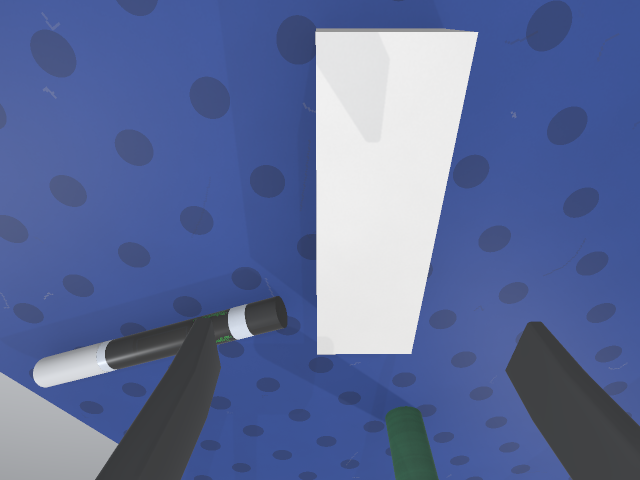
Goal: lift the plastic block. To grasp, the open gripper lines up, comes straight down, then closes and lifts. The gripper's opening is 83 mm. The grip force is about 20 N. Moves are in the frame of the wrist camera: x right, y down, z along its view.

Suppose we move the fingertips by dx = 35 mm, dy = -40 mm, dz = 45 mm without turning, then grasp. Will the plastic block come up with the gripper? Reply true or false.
false

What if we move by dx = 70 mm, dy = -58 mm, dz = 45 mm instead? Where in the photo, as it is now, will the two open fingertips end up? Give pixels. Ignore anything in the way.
(422, 166) and (625, 170)
